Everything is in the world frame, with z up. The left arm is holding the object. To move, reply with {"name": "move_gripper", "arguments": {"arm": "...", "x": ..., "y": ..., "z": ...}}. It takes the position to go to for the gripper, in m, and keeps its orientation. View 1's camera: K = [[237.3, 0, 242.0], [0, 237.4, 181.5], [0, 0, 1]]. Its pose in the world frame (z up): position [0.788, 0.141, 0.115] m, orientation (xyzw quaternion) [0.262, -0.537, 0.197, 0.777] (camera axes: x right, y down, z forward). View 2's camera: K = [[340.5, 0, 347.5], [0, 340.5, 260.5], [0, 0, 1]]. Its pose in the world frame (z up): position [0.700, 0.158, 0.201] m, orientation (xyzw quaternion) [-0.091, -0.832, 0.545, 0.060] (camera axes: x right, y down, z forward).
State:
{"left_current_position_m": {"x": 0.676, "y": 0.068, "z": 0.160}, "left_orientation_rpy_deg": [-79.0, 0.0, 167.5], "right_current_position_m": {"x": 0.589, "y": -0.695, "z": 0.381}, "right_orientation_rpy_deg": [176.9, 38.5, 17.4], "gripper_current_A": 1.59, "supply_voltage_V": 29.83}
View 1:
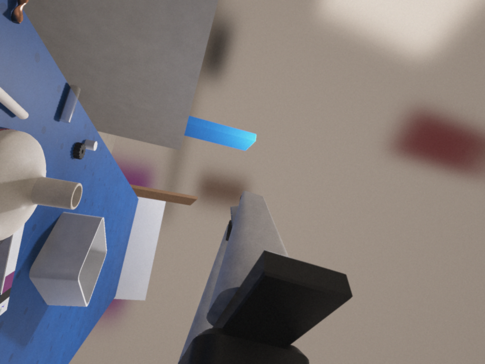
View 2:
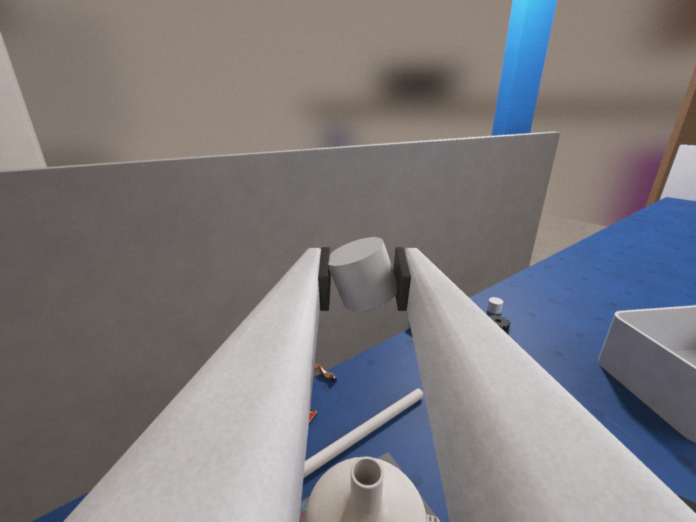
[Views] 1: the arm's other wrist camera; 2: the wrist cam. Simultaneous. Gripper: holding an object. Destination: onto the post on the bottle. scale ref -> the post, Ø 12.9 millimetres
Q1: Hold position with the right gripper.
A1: {"name": "move_gripper", "arguments": {"arm": "right", "x": 0.589, "y": -0.695, "z": 0.381}}

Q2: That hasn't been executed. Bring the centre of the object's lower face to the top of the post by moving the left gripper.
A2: {"name": "move_gripper", "arguments": {"arm": "left", "x": 0.675, "y": 0.067, "z": 0.082}}
